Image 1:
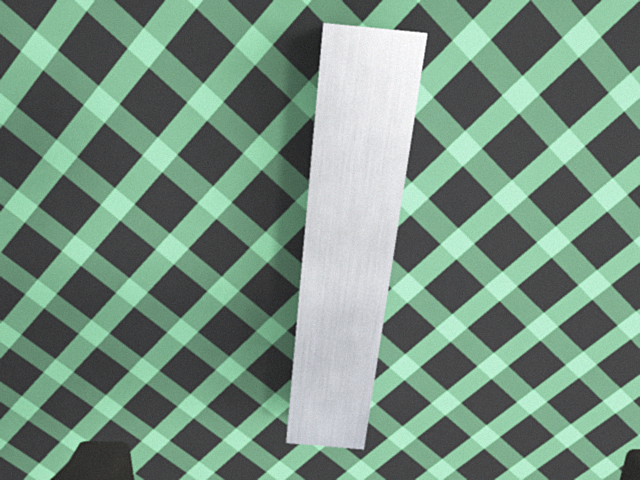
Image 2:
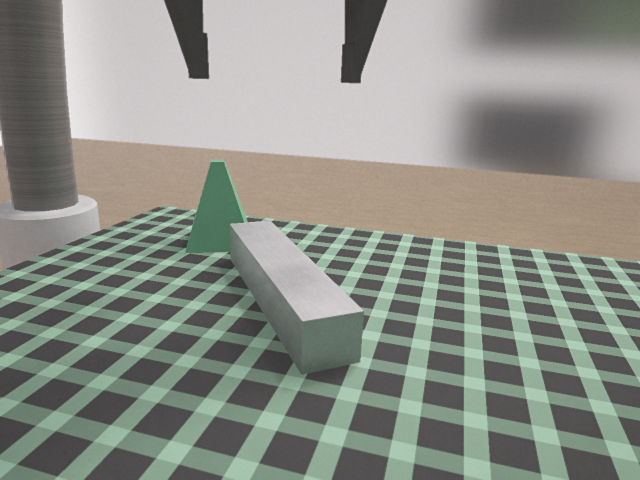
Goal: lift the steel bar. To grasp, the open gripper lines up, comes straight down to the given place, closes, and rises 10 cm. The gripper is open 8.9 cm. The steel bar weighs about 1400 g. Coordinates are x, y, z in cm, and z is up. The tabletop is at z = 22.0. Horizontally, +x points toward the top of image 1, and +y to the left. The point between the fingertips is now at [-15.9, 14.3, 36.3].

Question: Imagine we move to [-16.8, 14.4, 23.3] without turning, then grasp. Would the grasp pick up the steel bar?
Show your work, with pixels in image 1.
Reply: Open fingertips: [238, 251] and [453, 253]
Their height above the table: 1.3 cm
Way in: clear.
The fingers overlap it by 1.8 cm from their tips.
Width at the pads: 3.4 cm
Once gripped, the pads press on it about 5° from head-on.
Weight: about 1400 g
Center of mass: [345, 252], 0.1 cm horizontally from the middle of where it's gripped
The pads can hold that.
Answer: Yes

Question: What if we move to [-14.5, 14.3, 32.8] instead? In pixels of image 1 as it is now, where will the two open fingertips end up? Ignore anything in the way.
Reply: [175, 312] and [555, 317]

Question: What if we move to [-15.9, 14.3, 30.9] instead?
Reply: [198, 323] and [520, 327]
